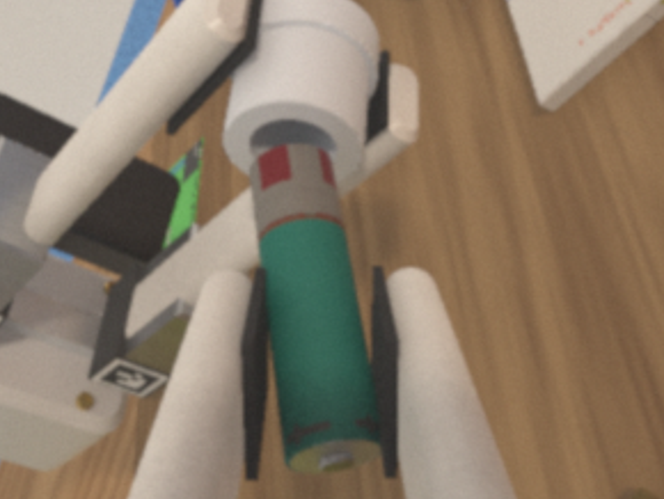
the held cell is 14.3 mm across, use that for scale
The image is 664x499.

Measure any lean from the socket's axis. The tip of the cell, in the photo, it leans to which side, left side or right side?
left

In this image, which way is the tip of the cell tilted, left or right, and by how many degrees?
Left, 13 degrees
